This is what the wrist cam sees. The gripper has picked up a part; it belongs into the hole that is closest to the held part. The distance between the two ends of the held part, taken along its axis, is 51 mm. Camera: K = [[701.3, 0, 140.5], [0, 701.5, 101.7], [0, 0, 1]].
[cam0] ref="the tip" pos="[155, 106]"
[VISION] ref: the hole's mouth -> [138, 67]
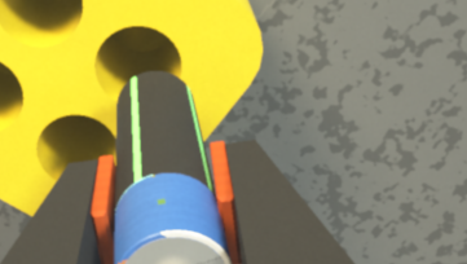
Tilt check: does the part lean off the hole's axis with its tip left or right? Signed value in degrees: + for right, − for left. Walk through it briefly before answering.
Tip at [155, 106]
30 mm back along its center line: [164, 193]
If it were straight, that would be at [154, 194]
The difference has a component of 10.6 px right
At about 6.91 px/mm, that's 10.6 / 6.91 = 1.5 mm
Its tail end leans asin(1.5 / 30) = 3° that way, so its tip points left
So: -3
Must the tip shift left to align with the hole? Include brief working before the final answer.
Tip at [155, 106], hole at [138, 67]
Gap along the axis ≈ 7.1 mm
Pushed straight in, it lands at [155, 90]
Its miss has a component of 18.4 px right
Scale that way ≈ 5.22 px/mm
Offset = 18.4 / 5.22 = 3.5 mm
So: Yes
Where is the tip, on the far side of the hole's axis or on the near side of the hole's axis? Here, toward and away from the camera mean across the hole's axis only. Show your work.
Tip at [155, 106], hole at [138, 67]
Gap along the axis ≈ 7.1 mm
Pushed straight in, it lands at [155, 90]
Its miss has a component of 22.2 px to the far side
Scale that way ≈ 4.81 px/mm
Offset = 22.2 / 4.81 = 4.6 mm
So: Far side
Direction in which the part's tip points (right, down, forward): [-0.03, -0.41, 0.91]
